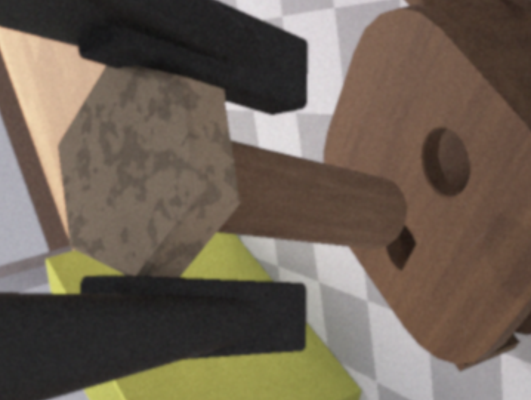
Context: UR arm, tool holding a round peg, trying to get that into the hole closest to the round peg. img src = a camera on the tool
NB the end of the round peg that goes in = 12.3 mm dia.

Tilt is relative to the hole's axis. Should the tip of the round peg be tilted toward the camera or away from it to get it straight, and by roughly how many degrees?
Toward the camera, 28°

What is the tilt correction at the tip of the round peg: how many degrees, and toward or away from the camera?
28° toward the camera

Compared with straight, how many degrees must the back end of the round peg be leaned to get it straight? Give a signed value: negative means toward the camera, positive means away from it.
+28°

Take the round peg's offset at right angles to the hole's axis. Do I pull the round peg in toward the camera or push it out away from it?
Push it out away from the camera, 2.7 mm.

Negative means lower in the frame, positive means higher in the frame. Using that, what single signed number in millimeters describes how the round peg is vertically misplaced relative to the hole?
-4.8 mm

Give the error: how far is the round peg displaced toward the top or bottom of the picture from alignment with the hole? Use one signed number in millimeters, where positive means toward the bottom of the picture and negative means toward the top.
+4.8 mm

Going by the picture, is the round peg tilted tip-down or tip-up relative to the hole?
tip-down

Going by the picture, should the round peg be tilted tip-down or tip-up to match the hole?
tip-up

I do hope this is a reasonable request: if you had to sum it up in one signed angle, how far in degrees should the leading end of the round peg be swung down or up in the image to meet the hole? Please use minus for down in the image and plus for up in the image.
+14°
